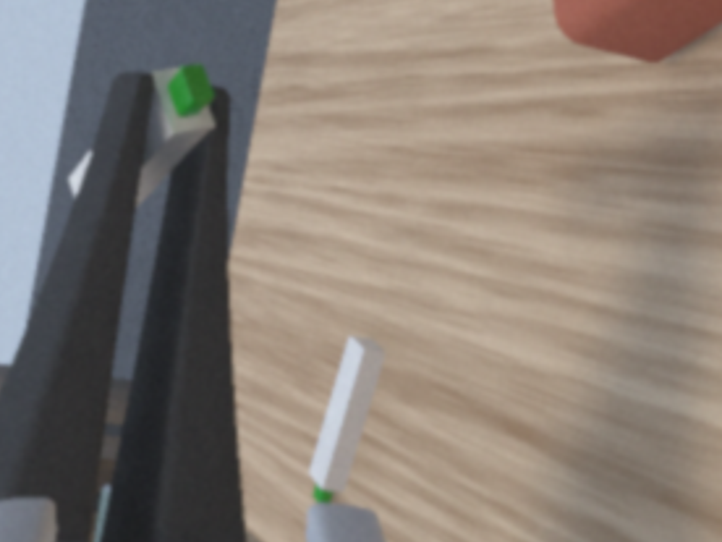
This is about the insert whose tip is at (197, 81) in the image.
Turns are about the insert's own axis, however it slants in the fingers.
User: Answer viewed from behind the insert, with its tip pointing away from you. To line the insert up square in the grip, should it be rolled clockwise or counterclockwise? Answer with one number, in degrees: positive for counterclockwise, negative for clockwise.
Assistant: 21
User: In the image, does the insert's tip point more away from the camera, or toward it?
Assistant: Toward
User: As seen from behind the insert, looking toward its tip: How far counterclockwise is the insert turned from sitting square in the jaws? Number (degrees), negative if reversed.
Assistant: -21
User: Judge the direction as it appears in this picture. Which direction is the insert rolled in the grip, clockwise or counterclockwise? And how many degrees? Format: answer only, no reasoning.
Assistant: Counterclockwise, 21 degrees
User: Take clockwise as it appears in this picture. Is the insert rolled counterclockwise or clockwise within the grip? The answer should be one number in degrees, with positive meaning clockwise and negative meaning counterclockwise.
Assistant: -21
